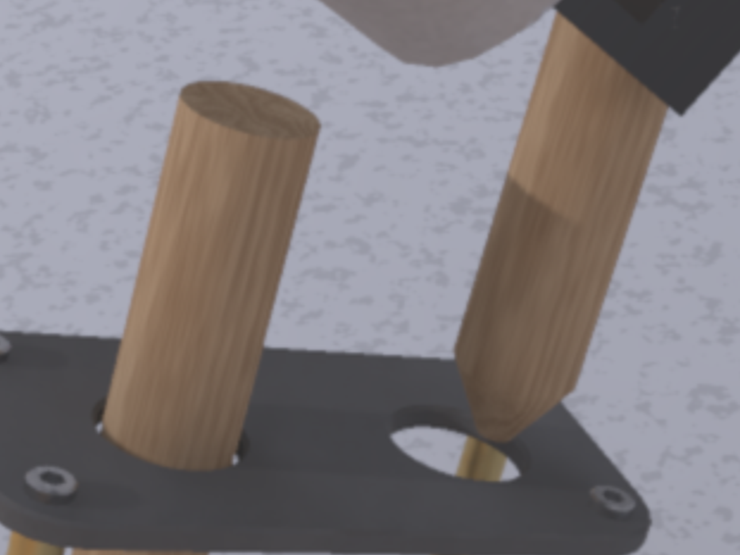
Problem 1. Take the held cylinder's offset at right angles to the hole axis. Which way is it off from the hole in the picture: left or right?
Right
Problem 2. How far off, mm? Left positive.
-3.1 mm
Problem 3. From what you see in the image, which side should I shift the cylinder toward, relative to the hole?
The left
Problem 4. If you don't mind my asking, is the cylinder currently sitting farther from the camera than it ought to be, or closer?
farther
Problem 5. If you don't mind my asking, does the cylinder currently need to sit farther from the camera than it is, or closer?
closer
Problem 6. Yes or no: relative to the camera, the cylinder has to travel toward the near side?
Yes
